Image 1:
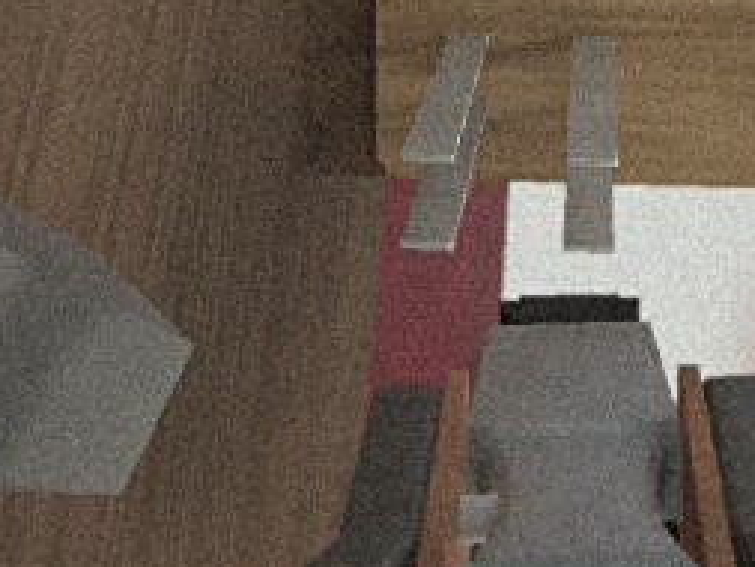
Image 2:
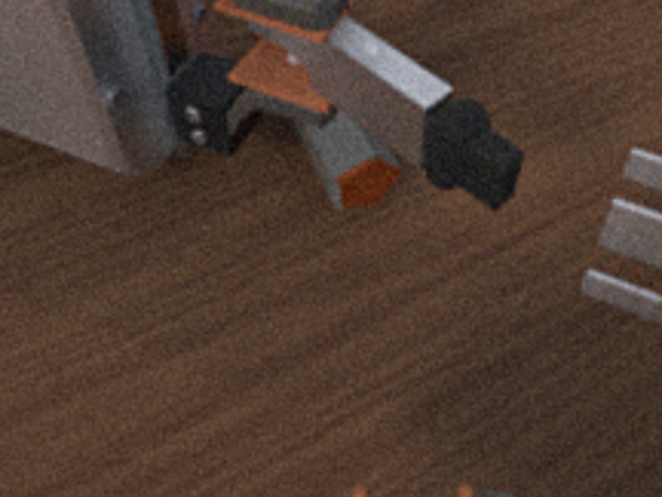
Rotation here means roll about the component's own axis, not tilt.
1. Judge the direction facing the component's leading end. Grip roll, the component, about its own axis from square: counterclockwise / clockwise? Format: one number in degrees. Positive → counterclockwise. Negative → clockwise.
0
